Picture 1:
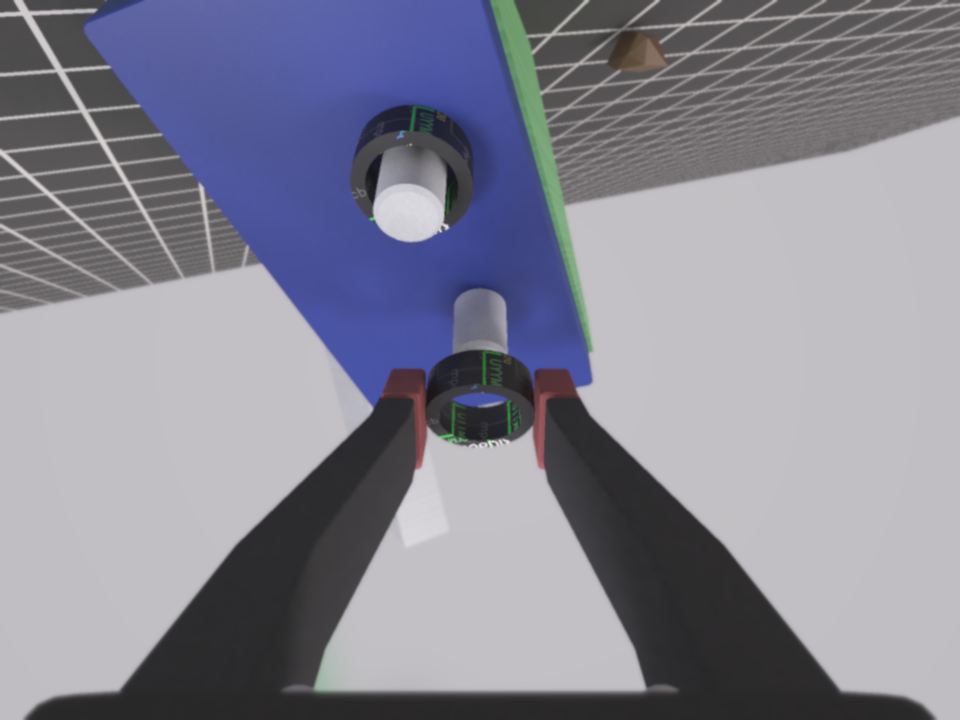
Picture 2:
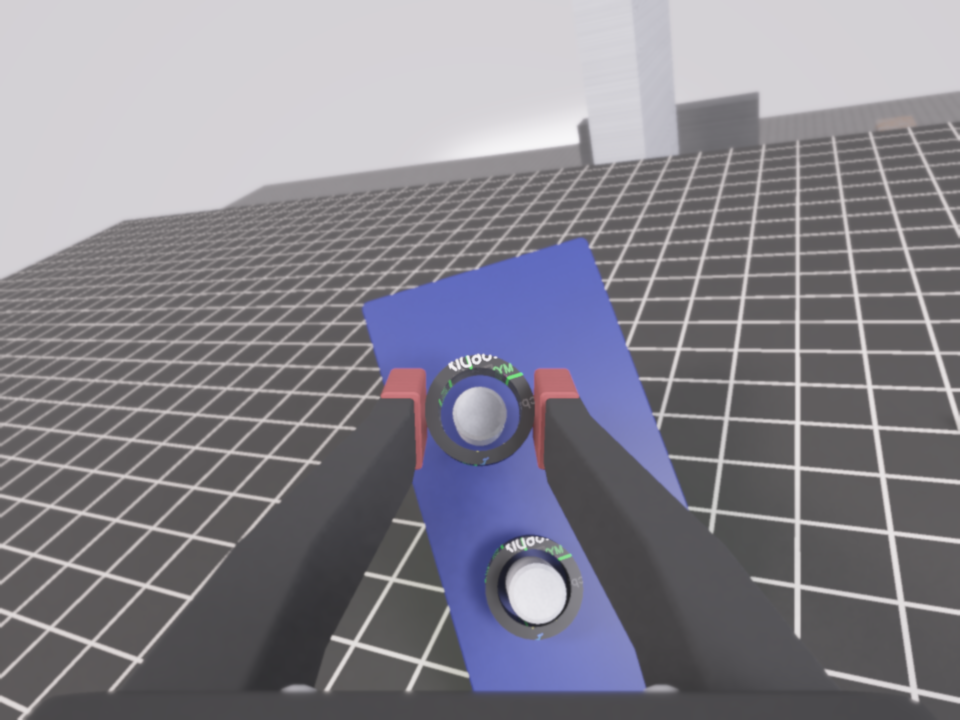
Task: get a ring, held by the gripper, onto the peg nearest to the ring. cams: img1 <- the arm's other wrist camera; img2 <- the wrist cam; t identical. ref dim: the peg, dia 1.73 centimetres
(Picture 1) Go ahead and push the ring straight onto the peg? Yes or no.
Yes. It's lined up and straight, so slide it straight on.
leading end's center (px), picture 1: (479, 383)
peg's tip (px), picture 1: (480, 361)
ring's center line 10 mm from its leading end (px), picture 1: (480, 410)
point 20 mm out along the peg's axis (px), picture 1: (480, 414)
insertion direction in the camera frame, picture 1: [0.00, -0.76, 0.64]
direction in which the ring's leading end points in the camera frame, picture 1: [0.00, -0.76, 0.64]
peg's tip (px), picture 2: (479, 413)
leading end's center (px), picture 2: (480, 414)
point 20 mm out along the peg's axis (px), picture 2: (479, 404)
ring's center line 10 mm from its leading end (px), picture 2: (479, 409)
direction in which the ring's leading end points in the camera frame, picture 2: [0.00, 0.21, 0.98]
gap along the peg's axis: 10 mm
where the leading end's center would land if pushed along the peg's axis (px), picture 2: (480, 417)
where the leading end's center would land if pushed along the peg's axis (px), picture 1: (479, 358)
